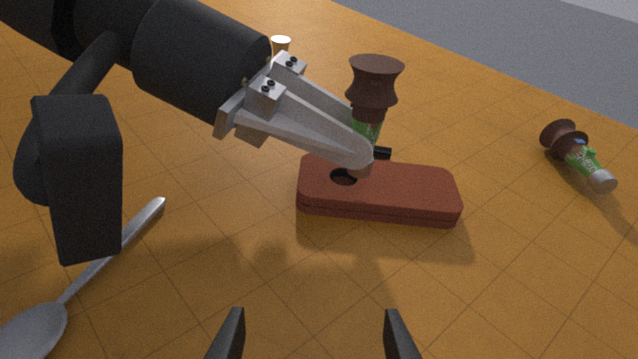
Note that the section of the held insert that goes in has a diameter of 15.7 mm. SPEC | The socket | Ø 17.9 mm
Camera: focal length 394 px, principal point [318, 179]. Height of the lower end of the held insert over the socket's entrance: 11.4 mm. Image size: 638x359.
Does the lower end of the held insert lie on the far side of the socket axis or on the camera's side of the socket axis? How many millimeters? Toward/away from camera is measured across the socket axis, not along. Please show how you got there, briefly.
Bottom at [359, 171], socket at [343, 176]
Gap along the axis ≈ 11.4 mm
Pushed straight in, it lands at [356, 185]
Its miss has a component of 6.2 px towards the camera
Scale that way ≈ 0.94 px/mm
Offset = 6.2 / 0.94 = 6.6 mm
=> camera's side, 6.6 mm
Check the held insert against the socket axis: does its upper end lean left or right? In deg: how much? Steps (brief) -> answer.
Bottom at [359, 171]
50 mm back along its center line: [371, 98]
If it were straight, that would be at [374, 100]
The difference has a component of 3.6 px left
At about 1.8 px/mm, that's 3.6 / 1.8 = 2.0 mm
Its upper end leans asin(2.0 / 50) = 2° that way, so its bottom points right
=> left, 2°
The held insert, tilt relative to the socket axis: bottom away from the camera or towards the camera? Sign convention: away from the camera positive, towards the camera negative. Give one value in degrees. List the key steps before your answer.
Bottom at [359, 171]
50 mm back along its center line: [371, 98]
If it were straight, that would be at [374, 100]
The difference has a component of 2.1 px away from the camera
At about 0.82 px/mm, that's 2.1 / 0.82 = 2.6 mm
Its upper end leans asin(2.6 / 50) = 3° that way, so its bottom points towards the camera
=> -3
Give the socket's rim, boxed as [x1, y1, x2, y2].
[330, 168, 356, 185]
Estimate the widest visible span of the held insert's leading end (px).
24 px
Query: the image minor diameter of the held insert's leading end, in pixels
13 px
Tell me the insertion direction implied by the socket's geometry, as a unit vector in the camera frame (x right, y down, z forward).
[-0.10, 0.77, 0.63]
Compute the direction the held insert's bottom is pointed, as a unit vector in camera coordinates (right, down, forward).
[-0.07, 0.81, 0.59]
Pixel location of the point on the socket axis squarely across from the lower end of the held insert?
[346, 162]
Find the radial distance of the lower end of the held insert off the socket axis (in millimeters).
11.2 mm
